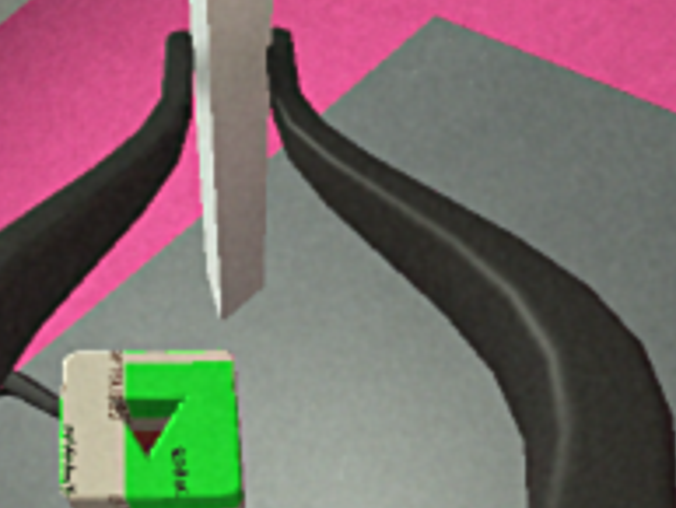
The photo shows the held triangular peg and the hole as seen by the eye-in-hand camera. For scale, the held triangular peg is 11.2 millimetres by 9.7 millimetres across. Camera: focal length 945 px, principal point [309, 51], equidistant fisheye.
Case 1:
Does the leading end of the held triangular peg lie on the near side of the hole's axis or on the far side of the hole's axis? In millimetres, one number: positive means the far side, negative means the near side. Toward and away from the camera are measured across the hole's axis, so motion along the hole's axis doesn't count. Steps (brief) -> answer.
Tip at [230, 295], hole at [147, 417]
Gap along the axis ≈ 10.8 mm
Pushed straight in, it lands at [232, 319]
Its miss has a component of 83.4 px to the far side
Scale that way ≈ 4.69 px/mm
Offset = 83.4 / 4.69 = 17.8 mm
So: 17.8

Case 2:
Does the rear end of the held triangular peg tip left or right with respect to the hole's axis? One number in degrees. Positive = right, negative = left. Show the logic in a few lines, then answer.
Tip at [230, 295]
50 mm back along its center line: [226, 135]
If it were straight, that would be at [221, 139]
The difference has a component of 5.4 px right
At about 6.82 px/mm, that's 5.4 / 6.82 = 0.8 mm
Its rear end leans asin(0.8 / 50) = 1° that way, so its tip points left
So: 1

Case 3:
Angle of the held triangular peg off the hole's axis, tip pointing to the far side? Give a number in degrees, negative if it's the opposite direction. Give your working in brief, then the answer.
If it were straight, the held triangular peg would be seen about 27° from end-on
It's seen about 28° from end-on
Its rear end leans 28 - 27 = 1° to the far side, so its tip points to the near side
So: -1

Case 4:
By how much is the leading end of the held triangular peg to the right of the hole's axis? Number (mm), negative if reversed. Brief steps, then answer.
Tip at [230, 295], hole at [147, 417]
Gap along the axis ≈ 10.8 mm
Pushed straight in, it lands at [232, 319]
Its miss has a component of 101.7 px right
Scale that way ≈ 5.14 px/mm
Offset = 101.7 / 5.14 = 19.8 mm
So: 19.8

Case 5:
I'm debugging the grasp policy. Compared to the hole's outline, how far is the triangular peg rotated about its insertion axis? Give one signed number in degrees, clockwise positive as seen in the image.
18°

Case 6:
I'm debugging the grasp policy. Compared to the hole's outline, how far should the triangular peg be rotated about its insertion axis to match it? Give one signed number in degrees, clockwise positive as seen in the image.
-18°
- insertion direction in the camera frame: [-0.04, 0.66, 0.75]
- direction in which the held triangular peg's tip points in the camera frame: [-0.05, 0.68, 0.74]
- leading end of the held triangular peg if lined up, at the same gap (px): [140, 397]
